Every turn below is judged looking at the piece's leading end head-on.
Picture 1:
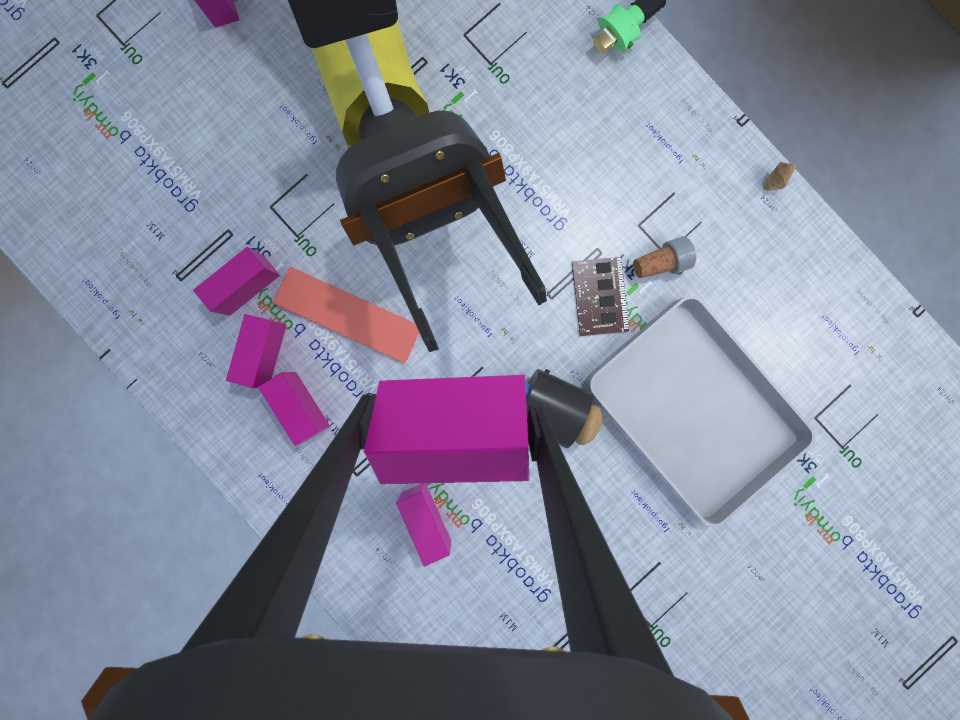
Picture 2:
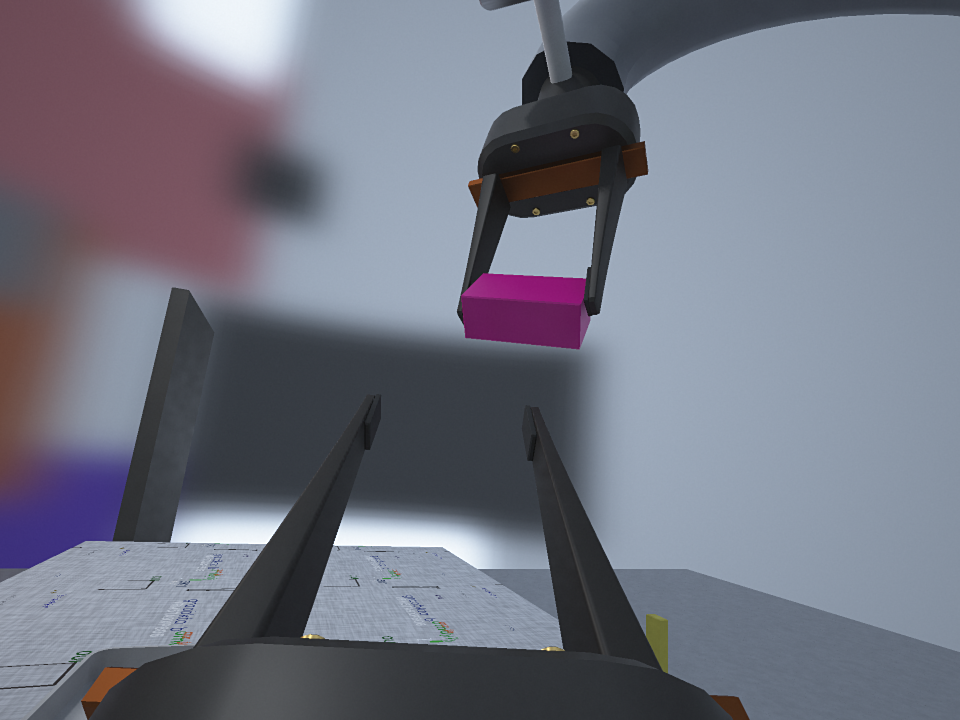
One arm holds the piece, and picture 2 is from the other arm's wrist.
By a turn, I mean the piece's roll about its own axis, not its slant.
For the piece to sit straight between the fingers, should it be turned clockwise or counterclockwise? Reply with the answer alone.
counterclockwise
